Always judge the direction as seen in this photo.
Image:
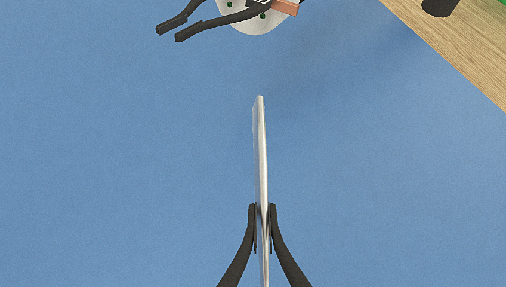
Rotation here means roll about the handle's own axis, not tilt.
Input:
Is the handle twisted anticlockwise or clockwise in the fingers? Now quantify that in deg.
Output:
clockwise, 18 degrees
